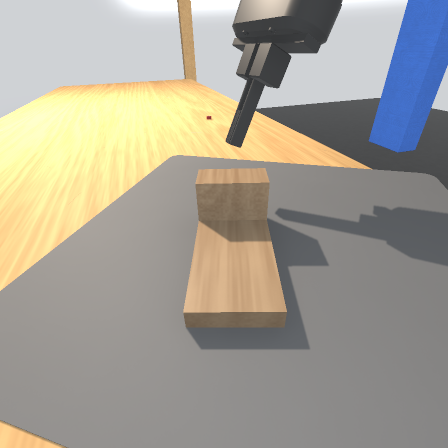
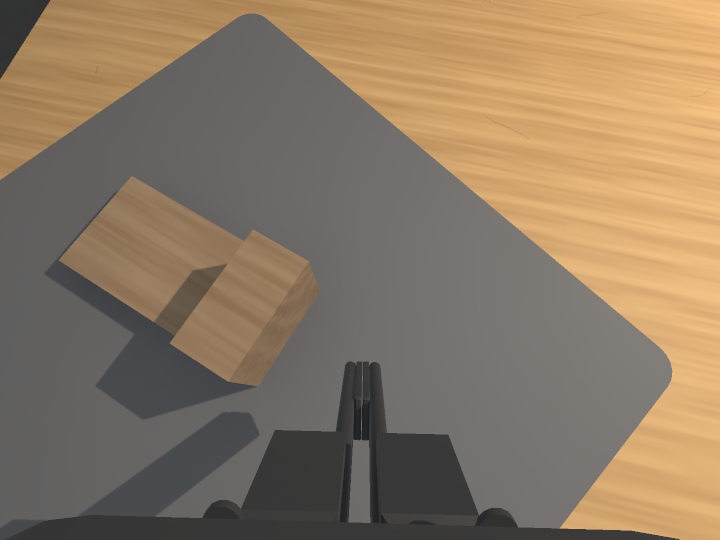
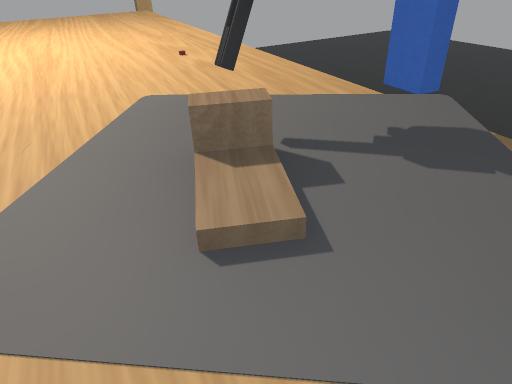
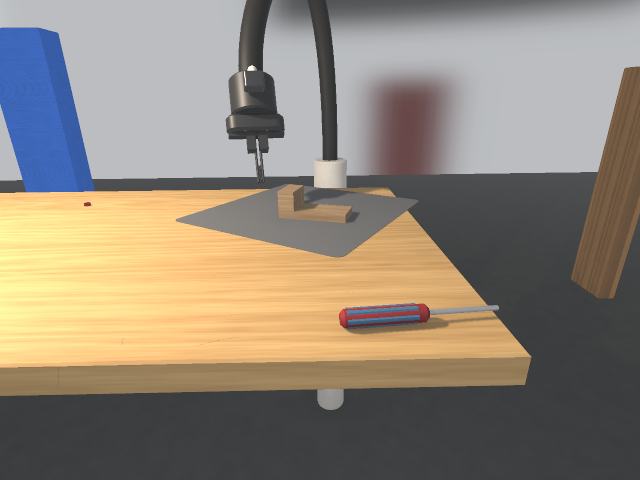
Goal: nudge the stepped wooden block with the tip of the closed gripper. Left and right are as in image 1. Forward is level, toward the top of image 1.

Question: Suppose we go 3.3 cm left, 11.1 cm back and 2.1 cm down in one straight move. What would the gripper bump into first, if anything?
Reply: The stepped wooden block
